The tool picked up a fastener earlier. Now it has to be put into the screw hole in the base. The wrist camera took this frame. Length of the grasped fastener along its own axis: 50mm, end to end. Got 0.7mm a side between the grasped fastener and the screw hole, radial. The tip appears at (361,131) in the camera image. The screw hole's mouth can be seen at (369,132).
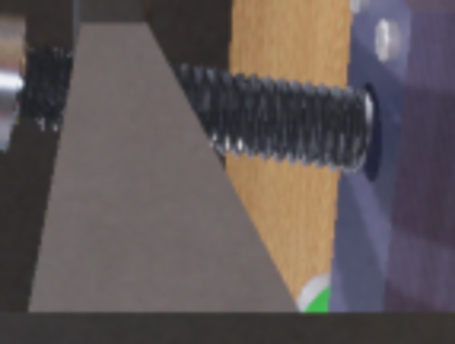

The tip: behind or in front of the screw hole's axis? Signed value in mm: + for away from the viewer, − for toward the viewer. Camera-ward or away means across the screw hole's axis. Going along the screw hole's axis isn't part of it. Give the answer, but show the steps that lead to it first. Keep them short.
Tip at (361,131), screw hole at (369,132)
Gap along the axis ≈ 0.9 mm
Pushed straight in, it lands at (369,131)
Its miss has a component of 0.2 px away from the viewer
Scale that way ≈ 2.08 px/mm
Offset = 0.2 / 2.08 = 0.1 mm
Answer: 0.1
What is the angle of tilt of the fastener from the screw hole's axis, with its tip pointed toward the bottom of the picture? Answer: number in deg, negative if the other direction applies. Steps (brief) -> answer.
Tip at (361,131)
30 mm back along its center line: (105,95)
If it were straight, that would be at (101,131)
The difference has a component of 36.4 px toward the top of the picture
At about 8.79 px/mm, that's 36.4 / 8.79 = 4.1 mm
Its back end leans asin(4.1 / 30) = 8° that way, so its tip points toward the bottom of the picture
Answer: 8
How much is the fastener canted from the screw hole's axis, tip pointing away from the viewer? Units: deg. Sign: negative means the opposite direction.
5
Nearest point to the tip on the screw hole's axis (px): (361,132)
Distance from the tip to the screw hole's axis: 0.1 mm
